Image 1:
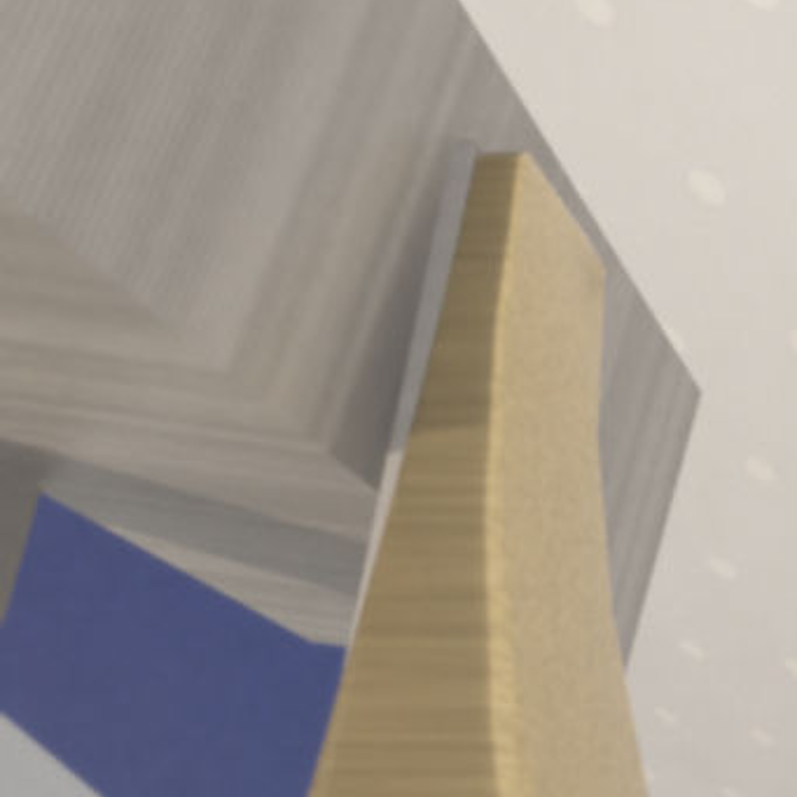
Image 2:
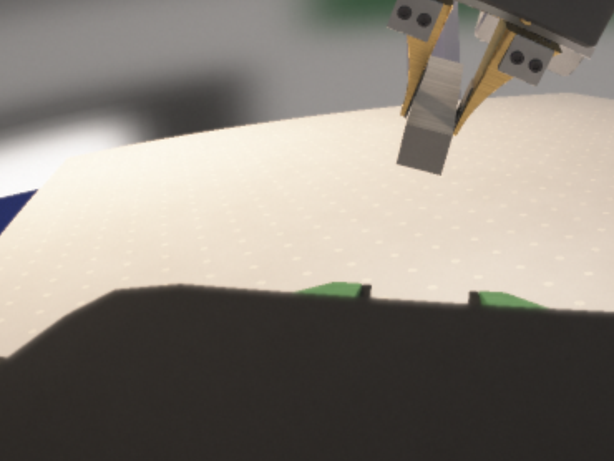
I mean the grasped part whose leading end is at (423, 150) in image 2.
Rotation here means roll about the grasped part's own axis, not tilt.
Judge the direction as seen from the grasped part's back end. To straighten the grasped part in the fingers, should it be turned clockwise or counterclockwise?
Counterclockwise

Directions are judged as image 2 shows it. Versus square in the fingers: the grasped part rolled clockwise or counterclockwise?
Counterclockwise
